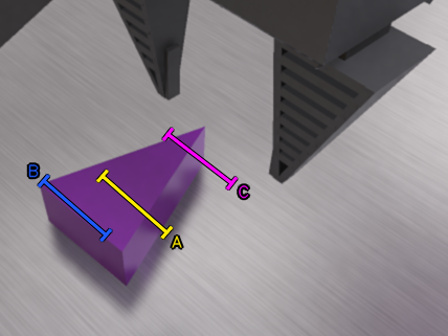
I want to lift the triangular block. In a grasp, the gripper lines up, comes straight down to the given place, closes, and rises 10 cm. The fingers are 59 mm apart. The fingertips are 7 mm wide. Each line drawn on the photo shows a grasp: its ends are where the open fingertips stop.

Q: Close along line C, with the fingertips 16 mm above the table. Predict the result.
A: It's held firmly, and lifts cleanly.
